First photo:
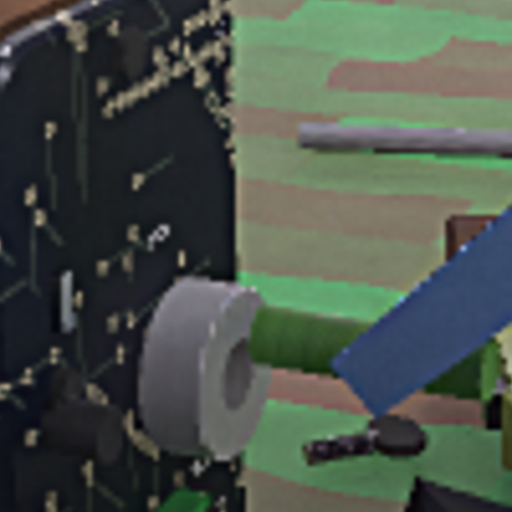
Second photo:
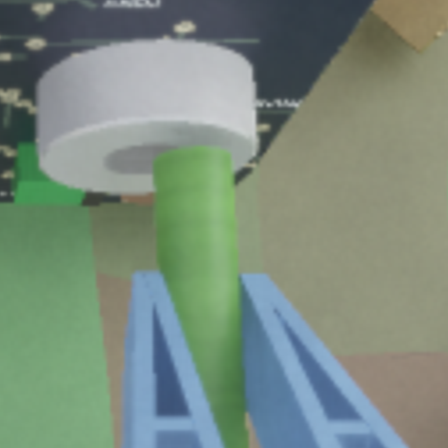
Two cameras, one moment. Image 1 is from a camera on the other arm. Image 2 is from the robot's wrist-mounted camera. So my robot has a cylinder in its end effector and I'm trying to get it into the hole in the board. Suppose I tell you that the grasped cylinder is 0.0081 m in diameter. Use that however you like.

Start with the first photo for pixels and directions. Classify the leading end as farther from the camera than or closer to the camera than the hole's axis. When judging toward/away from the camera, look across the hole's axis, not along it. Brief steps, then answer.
The first photo: leading end at (261, 334), hole at (238, 374)
The second photo: leading end at (192, 160), hole at (146, 160)
Let g be the gap along the axis, d the offset away from the first photo's camera, and s the offset downward in the first photo
s ≈ -5.7 mm
In the first photo it looks 2.1 mm out along the axis: 0.92 g + 0.4 d = 2.1
In the second photo it looks 4.7 mm across the axis (right is positive): 0.8 d - 0.6 s = 4.7
Solving: g = 1.6 mm, d = 1.6 mm
So: farther

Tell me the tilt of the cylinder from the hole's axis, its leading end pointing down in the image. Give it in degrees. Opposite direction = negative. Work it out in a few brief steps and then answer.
Leading end at (261, 334)
30 mm back along its center line: (478, 369)
If it were straight, that would be at (478, 369)
The difference has a component of 0.0 px up in the image
At about 7.88 px/mm, that's 0.0 / 7.88 = 0.0 mm
Its rear end leans asin(0.0 / 30) = 0° that way
So: 0
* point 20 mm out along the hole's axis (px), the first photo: (381, 399)
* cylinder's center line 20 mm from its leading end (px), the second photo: (201, 346)
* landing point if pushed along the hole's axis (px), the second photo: (191, 144)
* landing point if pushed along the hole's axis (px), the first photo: (250, 332)
